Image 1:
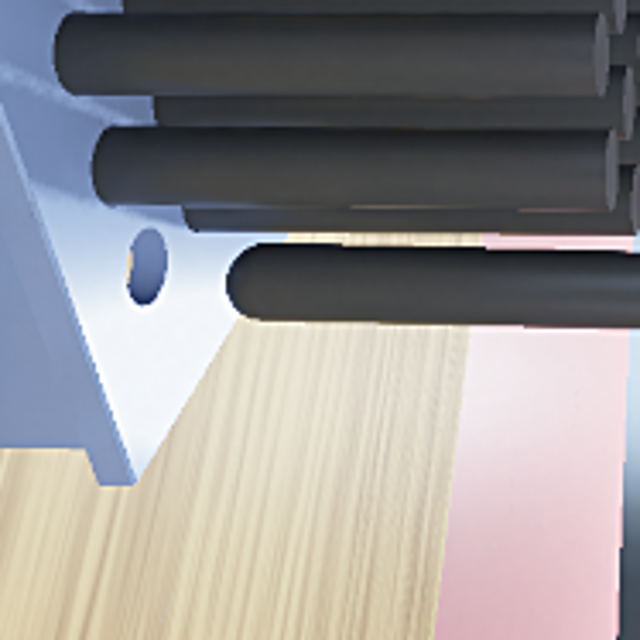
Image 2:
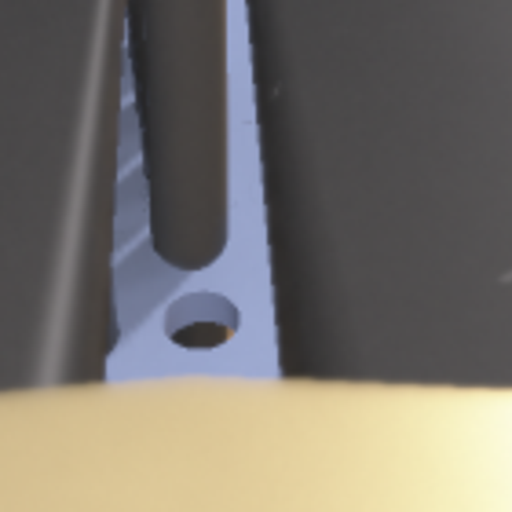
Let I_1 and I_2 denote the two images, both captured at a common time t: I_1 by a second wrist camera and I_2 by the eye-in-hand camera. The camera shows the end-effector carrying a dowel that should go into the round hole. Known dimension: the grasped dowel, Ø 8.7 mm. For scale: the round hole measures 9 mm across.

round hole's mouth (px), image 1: (147, 267)
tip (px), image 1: (228, 280)
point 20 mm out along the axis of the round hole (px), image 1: (318, 269)
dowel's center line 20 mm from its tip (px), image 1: (409, 284)
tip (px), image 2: (190, 261)
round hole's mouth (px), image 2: (201, 319)
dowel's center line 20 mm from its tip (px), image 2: (187, 102)
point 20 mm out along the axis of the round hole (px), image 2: (190, 174)
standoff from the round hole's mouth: 11.2 mm
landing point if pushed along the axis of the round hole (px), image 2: (196, 342)
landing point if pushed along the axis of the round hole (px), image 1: (131, 279)
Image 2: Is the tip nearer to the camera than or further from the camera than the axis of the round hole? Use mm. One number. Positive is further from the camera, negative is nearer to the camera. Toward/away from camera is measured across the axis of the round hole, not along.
-3.4
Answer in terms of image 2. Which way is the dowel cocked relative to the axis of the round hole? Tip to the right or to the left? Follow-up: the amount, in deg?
left, 3°
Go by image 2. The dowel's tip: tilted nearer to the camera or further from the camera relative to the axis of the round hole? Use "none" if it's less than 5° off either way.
none
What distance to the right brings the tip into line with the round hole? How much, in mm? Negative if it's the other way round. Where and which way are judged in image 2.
0.7
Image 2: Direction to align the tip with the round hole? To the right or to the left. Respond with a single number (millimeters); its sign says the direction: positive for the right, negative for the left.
0.7
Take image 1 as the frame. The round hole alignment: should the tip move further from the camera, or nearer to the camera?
further
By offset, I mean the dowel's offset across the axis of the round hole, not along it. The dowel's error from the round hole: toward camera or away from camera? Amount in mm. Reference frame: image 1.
Toward camera, 3.2 mm.
